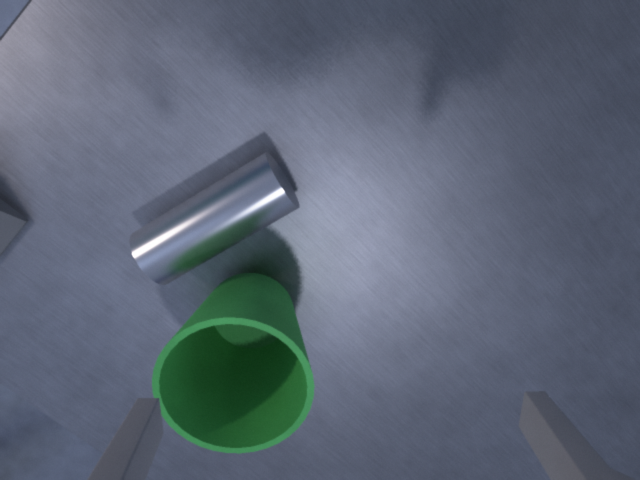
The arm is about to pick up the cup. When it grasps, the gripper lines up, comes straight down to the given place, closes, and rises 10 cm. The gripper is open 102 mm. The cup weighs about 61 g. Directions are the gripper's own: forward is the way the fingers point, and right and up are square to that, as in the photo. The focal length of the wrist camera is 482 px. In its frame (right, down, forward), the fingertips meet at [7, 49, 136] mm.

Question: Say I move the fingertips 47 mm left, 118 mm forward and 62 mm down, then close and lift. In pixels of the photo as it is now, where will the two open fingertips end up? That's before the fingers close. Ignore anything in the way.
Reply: [148, 365] and [333, 362]

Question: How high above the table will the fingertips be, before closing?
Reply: 52 mm

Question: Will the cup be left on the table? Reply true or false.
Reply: false

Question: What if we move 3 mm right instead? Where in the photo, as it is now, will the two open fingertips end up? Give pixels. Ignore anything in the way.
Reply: [171, 415] and [531, 409]

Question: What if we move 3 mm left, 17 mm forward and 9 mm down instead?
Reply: [169, 402] and [485, 397]

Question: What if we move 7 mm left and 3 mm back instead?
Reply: [131, 424] and [500, 417]

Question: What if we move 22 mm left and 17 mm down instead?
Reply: [90, 465] and [439, 457]

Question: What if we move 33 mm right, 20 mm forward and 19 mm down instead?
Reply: [284, 421] and [584, 415]
